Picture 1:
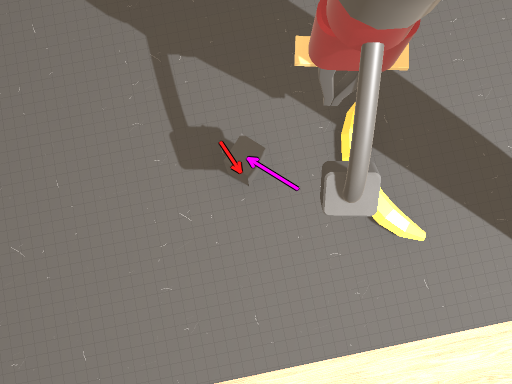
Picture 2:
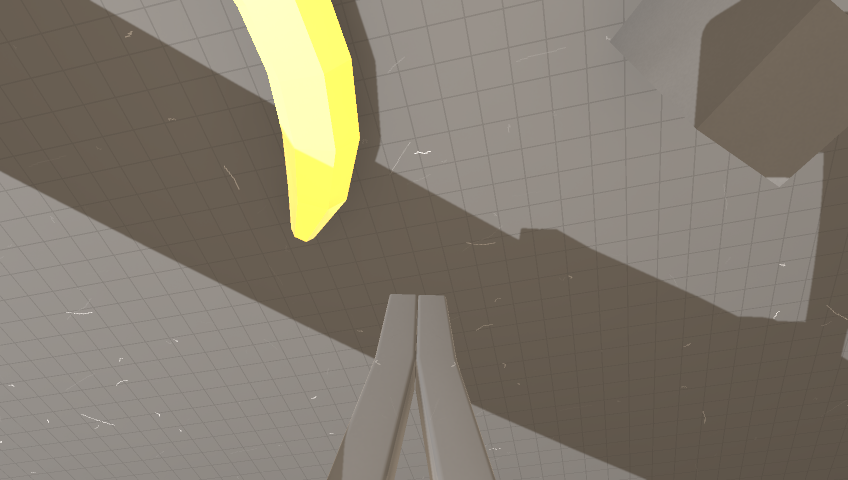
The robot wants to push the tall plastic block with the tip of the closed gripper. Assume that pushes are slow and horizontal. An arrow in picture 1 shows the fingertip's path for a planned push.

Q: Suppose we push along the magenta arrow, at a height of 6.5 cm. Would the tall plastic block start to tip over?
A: Yes.
